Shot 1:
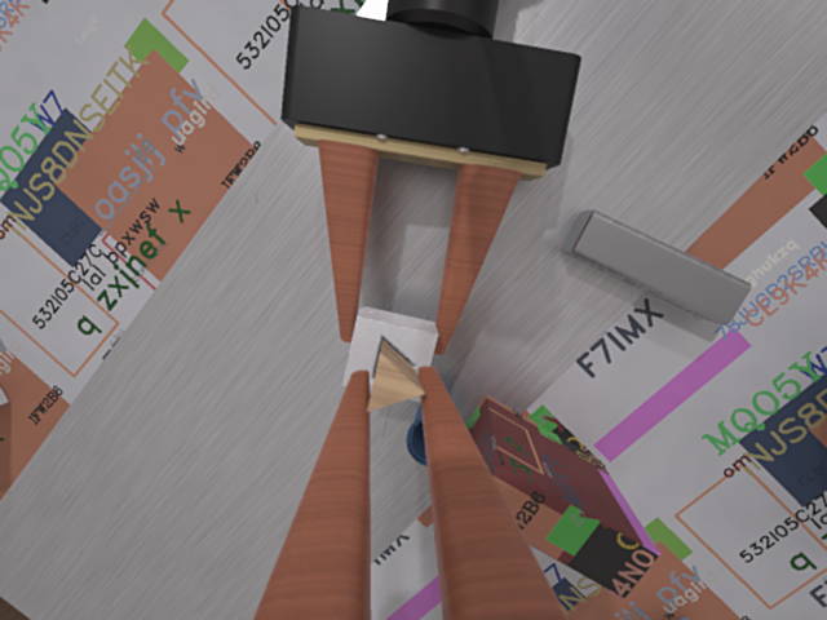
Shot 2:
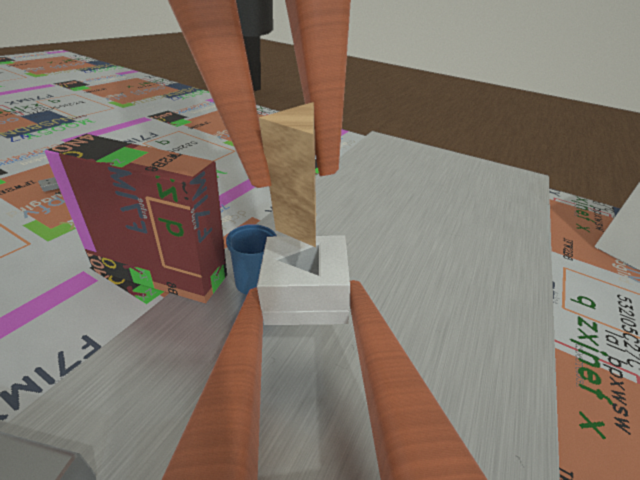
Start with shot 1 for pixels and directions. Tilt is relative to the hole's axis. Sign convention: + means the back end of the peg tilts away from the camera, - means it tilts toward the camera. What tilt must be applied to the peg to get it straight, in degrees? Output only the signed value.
+10.9
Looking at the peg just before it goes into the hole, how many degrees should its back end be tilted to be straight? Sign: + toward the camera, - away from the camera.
-10.9°
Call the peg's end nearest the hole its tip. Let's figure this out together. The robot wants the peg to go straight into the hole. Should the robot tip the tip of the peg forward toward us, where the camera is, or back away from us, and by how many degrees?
Forward toward us, 10.9 degrees.
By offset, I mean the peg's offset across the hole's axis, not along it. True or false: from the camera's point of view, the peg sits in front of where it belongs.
True
